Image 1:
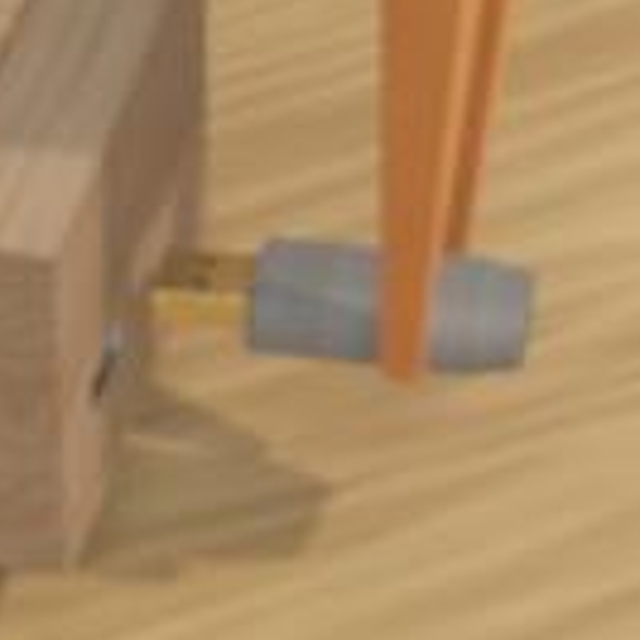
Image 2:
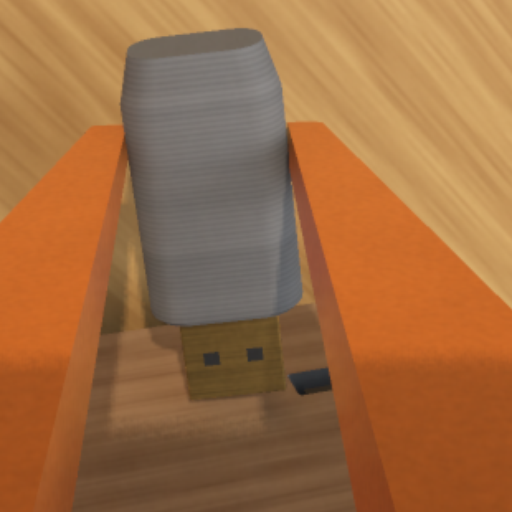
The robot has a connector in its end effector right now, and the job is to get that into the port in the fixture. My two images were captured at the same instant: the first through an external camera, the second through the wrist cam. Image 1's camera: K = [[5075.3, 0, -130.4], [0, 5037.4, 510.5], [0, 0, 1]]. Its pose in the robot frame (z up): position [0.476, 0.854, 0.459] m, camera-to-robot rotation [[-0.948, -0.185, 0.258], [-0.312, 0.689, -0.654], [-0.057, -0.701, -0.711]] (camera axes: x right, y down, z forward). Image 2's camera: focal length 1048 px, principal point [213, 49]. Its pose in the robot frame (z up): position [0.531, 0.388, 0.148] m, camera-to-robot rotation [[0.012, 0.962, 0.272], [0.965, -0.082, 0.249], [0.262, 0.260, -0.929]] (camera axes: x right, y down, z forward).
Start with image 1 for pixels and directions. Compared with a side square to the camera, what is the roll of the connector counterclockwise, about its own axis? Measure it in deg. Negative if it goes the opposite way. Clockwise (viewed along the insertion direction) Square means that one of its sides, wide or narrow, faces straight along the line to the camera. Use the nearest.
29
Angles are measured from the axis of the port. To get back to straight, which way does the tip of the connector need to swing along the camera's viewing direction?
Away from the camera
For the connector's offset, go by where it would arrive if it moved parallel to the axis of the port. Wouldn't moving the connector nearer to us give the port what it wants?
Yes
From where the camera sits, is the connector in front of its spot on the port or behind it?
behind
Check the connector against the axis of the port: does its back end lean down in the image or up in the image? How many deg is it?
up, 4°
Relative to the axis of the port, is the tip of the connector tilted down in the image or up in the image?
down
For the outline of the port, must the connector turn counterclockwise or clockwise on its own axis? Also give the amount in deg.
counterclockwise, 14°
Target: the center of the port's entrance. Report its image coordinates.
[105, 367]
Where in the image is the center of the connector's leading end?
[158, 283]
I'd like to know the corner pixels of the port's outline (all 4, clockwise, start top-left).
[119, 318], [120, 348], [91, 417], [90, 387]
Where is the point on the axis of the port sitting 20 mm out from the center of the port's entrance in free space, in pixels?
[266, 397]
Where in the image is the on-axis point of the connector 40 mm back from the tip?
[486, 316]
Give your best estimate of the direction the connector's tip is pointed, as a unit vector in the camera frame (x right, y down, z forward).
[-0.98, -0.11, 0.19]
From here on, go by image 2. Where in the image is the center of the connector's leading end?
[237, 385]
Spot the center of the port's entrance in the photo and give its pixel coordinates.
[338, 377]
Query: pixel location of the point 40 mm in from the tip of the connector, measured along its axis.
[199, 85]
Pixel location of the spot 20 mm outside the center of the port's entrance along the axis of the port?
[341, 237]
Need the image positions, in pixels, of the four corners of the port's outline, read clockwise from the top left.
[286, 374], [374, 359], [390, 380], [299, 395]
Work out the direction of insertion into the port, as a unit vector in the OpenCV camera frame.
[0.01, 0.96, 0.27]
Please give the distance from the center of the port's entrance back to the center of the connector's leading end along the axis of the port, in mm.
2.6 mm
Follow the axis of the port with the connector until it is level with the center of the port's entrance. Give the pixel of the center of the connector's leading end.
[237, 403]
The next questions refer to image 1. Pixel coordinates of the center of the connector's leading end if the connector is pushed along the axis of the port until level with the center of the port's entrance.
[138, 279]
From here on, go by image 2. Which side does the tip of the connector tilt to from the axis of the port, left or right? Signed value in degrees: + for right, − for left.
6
